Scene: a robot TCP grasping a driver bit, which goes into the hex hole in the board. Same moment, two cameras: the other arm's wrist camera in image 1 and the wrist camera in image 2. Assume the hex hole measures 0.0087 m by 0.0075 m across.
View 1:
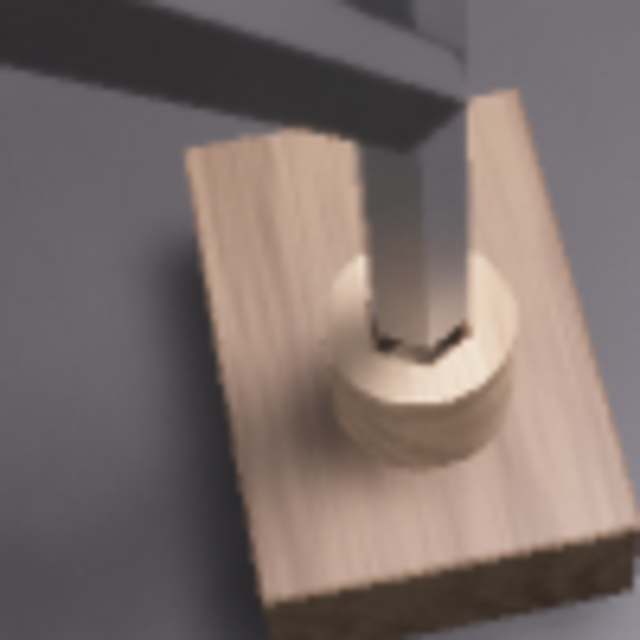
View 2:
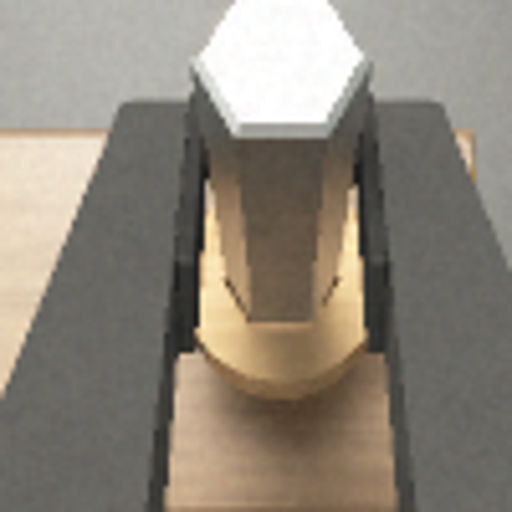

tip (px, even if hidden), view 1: (418, 305)
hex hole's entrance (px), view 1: (419, 319)
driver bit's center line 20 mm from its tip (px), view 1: (410, 151)
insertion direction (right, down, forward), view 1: [-0.01, 0.53, 0.85]
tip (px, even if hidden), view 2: (281, 273)
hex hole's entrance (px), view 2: (281, 278)
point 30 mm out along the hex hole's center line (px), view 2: (281, 178)
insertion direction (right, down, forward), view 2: [0.00, 0.36, 0.93]
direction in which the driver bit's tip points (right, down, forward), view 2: [0.00, 0.36, 0.93]
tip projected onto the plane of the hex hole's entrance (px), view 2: (281, 278)
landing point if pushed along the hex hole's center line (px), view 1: (419, 319)
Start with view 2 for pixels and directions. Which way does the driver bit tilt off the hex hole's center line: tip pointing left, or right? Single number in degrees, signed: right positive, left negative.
0
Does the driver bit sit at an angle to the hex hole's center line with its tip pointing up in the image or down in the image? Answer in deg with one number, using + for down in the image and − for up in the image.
0
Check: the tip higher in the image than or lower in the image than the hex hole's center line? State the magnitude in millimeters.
0.0 mm
